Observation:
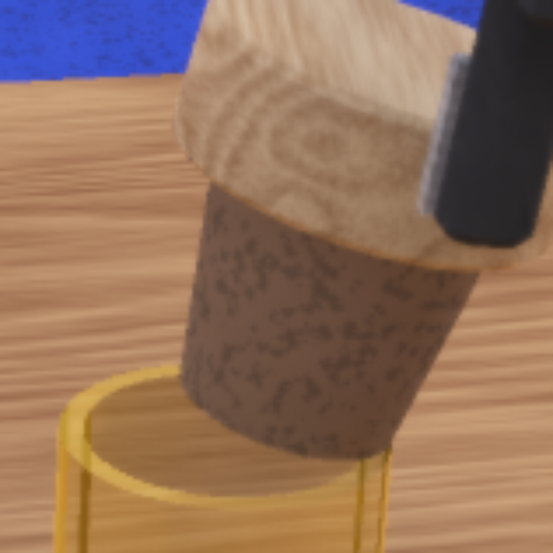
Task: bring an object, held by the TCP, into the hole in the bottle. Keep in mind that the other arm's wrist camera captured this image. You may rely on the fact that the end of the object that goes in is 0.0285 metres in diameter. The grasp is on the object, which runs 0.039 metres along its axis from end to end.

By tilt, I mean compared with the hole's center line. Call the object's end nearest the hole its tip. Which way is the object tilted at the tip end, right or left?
Left
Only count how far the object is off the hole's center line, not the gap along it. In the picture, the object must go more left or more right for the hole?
More left
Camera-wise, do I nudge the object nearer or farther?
nearer
